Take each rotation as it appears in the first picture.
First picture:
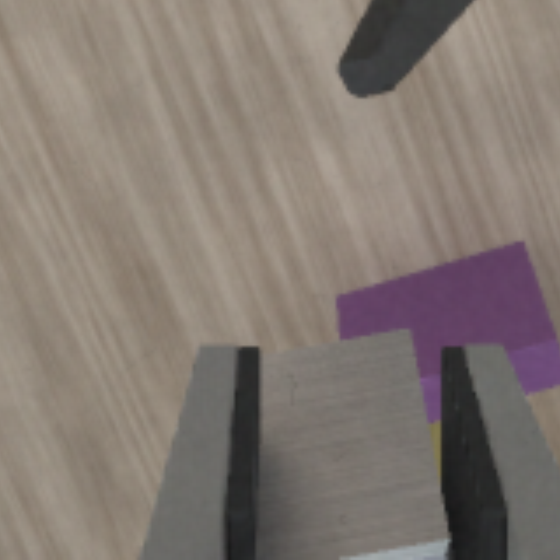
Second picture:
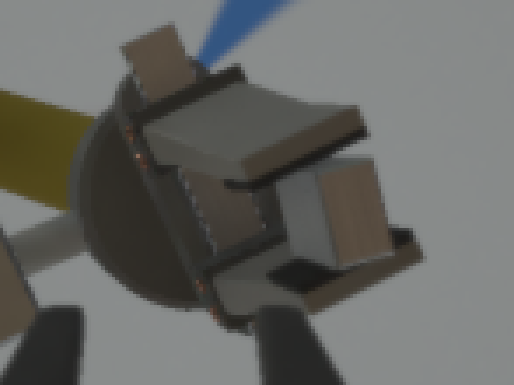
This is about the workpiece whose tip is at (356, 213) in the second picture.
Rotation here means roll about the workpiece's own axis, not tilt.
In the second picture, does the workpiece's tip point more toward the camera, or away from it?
toward

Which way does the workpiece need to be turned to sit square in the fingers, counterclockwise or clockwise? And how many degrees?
clockwise, 10 deg

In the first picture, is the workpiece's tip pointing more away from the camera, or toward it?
away
